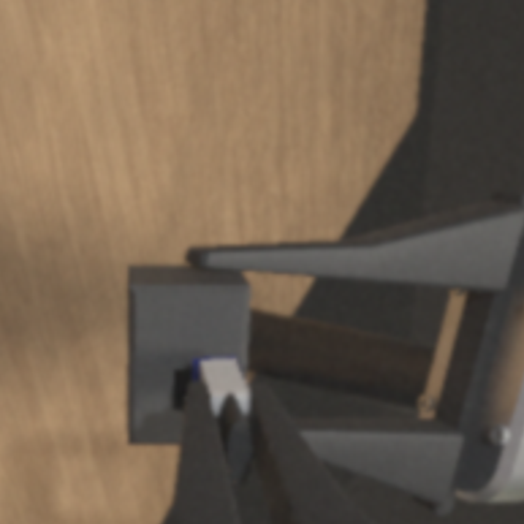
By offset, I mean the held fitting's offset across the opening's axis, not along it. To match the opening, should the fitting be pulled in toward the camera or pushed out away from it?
Pushed out
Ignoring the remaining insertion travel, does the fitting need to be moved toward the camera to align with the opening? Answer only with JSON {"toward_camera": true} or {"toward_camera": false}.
{"toward_camera": false}
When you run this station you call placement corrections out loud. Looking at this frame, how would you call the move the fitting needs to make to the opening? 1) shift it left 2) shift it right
1
